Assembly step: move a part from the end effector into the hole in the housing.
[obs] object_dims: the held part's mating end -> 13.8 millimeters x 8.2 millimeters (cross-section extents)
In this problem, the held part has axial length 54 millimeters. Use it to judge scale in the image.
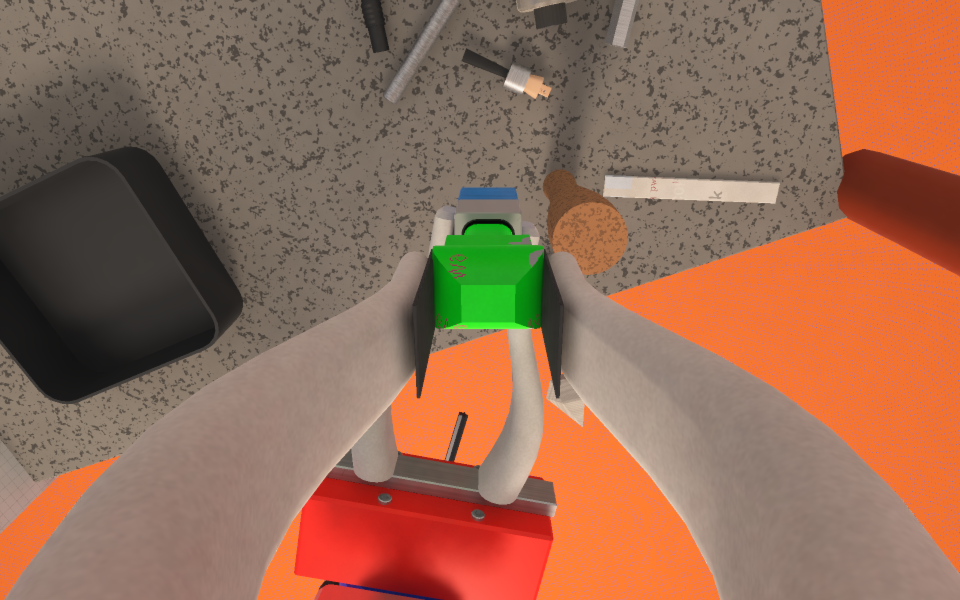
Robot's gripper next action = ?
It's lined up and straight, so push it straight in.
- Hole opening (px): (488, 235)
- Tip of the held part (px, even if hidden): (488, 235)
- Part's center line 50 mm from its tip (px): (488, 297)
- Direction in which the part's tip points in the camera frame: [0.01, -0.35, 0.94]
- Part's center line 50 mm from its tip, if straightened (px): (488, 297)
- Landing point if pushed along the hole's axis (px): (488, 235)
